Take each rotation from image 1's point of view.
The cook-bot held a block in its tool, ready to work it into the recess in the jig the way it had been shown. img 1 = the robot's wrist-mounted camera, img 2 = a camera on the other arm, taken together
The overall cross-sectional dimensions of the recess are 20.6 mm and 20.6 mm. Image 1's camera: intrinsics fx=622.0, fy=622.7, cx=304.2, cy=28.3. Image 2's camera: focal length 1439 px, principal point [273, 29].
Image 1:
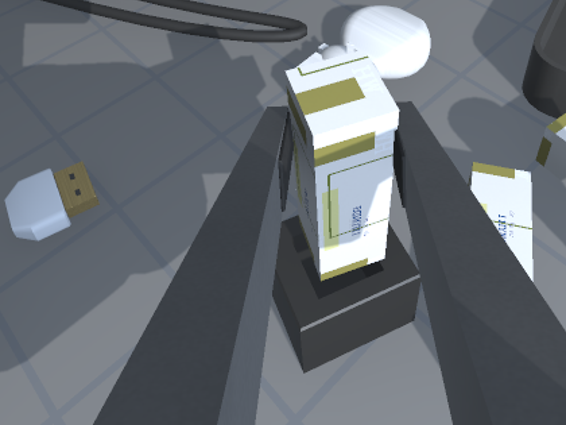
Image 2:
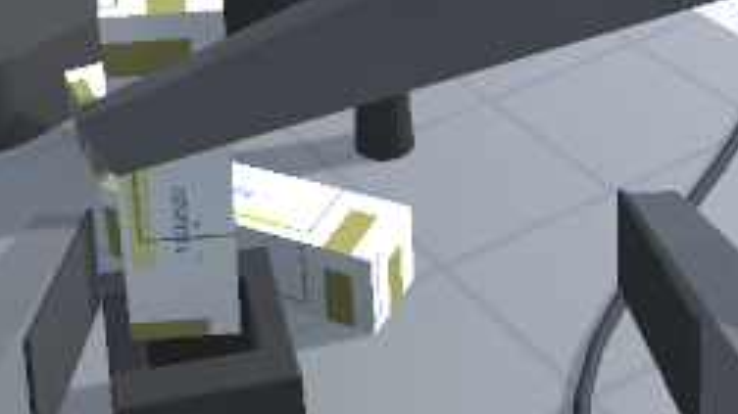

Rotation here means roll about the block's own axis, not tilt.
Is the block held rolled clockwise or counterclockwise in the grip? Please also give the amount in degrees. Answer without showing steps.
19° counterclockwise
